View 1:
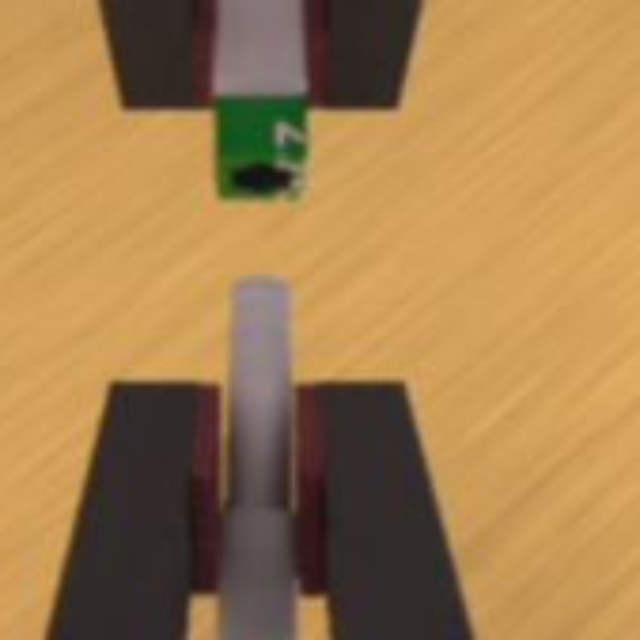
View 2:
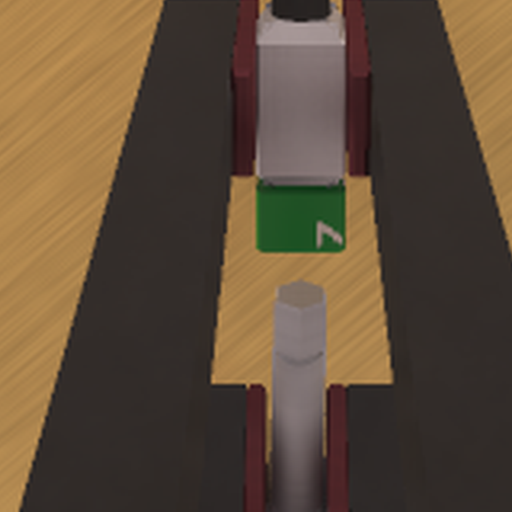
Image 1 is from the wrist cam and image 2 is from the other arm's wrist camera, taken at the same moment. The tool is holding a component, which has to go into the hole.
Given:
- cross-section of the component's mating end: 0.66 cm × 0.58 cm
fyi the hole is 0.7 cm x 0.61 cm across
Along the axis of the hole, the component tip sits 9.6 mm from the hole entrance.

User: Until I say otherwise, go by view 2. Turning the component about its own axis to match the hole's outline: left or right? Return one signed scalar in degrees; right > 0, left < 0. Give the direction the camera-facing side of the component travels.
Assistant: 0
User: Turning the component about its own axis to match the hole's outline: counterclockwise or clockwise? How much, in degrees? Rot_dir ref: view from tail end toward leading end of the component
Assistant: 0 degrees
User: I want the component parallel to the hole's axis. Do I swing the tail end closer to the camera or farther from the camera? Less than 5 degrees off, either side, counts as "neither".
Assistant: neither
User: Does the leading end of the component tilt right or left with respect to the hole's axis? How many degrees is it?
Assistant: right, 1 degree
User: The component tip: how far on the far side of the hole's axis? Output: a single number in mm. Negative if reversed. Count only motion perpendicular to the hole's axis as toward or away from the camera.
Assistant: 4.2
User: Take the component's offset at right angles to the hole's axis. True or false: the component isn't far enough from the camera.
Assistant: False
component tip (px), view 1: [260, 285]
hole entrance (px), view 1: [260, 178]
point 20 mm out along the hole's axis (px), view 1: [262, 373]
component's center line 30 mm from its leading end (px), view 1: [257, 607]
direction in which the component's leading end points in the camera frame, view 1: [0.02, -0.87, 0.50]
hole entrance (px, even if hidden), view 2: [300, 230]
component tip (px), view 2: [300, 294]
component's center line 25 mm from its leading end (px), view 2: [296, 502]
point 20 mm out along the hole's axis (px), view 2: [300, 406]
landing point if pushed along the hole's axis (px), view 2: [300, 211]
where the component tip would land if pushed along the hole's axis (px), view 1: [259, 197]
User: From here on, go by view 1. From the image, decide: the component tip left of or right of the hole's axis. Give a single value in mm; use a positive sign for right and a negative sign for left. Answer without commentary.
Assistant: -0.1
